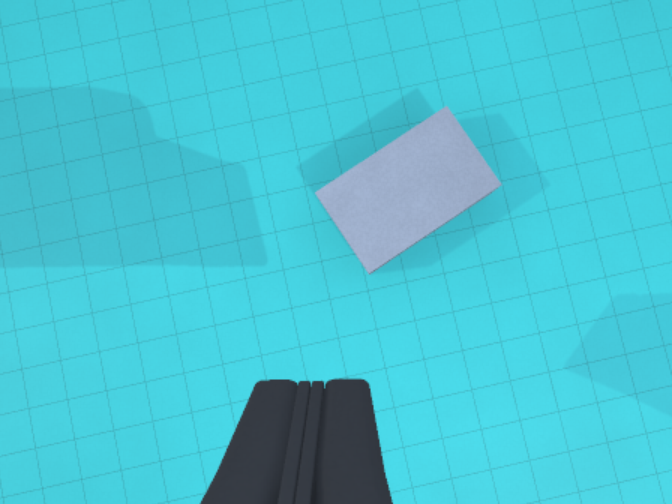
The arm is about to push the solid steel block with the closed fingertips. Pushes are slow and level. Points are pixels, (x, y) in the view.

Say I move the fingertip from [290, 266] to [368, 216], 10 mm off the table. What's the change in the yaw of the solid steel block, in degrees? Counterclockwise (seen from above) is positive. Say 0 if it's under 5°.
0
